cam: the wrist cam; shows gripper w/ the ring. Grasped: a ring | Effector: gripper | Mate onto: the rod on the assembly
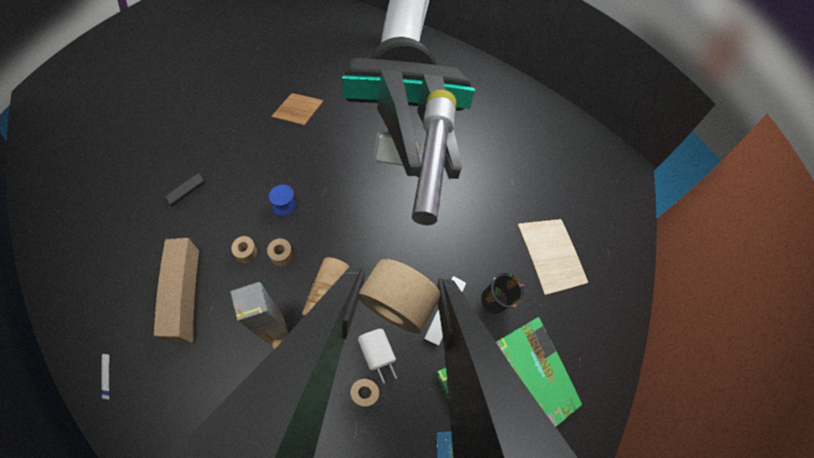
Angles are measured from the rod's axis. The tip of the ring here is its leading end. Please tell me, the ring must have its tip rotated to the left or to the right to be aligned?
To the left.
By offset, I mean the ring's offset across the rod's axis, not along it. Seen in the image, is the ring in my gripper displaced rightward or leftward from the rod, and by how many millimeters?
Leftward, 2.2 mm
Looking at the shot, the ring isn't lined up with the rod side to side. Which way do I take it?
Right
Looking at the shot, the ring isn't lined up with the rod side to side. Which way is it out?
Left
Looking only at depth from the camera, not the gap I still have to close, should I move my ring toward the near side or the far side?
Toward the far side.
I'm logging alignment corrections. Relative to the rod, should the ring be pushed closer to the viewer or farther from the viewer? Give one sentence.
It should be pushed farther from the viewer.
